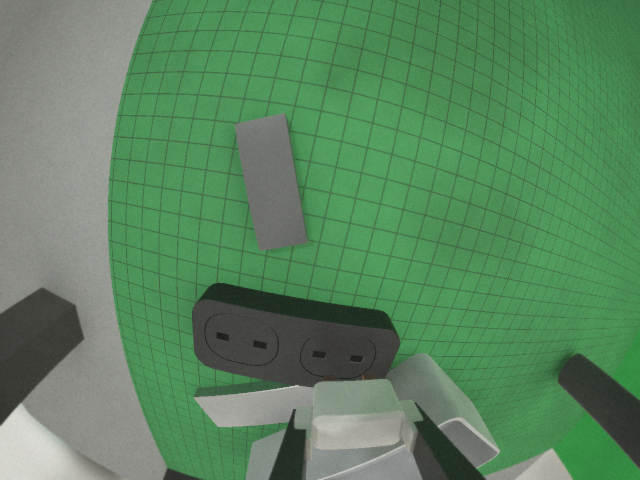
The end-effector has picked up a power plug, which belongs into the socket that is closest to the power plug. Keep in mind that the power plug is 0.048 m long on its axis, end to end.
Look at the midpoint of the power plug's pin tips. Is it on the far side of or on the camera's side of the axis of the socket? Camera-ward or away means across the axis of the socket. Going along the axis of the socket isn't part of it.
far side
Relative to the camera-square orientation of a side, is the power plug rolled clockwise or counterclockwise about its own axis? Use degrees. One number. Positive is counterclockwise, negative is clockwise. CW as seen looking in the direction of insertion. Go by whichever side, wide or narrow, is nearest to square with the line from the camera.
-10
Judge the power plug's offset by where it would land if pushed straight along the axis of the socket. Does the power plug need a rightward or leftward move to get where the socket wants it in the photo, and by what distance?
Leftward, 4.1 mm
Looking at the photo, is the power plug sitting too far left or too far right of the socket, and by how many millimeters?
Too far right, 4.1 mm
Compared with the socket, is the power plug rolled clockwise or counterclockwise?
counterclockwise
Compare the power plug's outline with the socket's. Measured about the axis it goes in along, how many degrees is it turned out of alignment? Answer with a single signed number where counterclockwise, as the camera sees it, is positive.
+11 degrees
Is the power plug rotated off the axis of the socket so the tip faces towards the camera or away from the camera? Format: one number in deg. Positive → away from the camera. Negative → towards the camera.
13
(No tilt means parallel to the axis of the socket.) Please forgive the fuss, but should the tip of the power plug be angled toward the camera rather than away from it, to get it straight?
Yes
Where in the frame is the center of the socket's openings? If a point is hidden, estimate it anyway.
(338, 357)
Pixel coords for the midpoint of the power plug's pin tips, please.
(348, 376)
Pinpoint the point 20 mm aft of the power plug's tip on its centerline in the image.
(352, 397)
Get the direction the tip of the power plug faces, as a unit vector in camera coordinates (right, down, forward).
[0.00, -0.04, 1.00]
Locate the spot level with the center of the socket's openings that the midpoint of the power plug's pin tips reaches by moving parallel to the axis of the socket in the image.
(346, 366)
